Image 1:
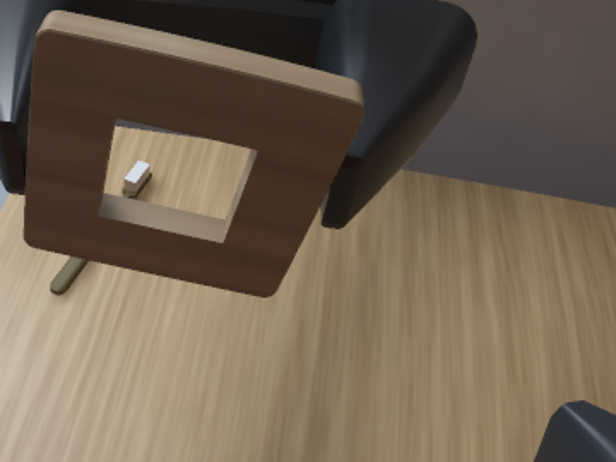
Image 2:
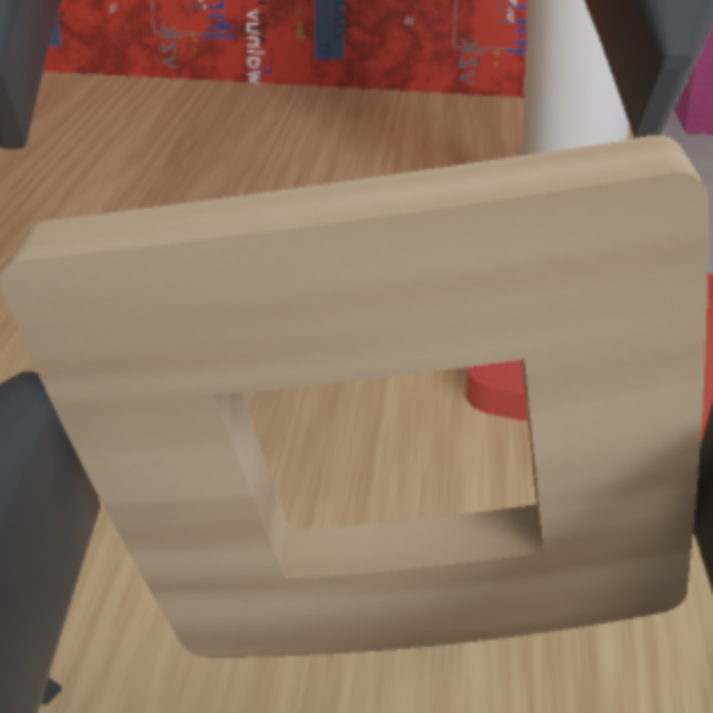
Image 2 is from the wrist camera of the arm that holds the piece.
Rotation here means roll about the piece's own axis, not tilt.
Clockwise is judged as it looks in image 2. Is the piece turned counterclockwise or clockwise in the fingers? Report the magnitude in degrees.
counterclockwise, 9 degrees
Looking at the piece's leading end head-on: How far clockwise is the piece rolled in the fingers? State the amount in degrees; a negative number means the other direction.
9
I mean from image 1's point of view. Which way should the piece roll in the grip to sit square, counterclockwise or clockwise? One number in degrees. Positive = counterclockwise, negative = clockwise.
9
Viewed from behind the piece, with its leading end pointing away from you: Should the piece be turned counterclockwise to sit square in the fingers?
no
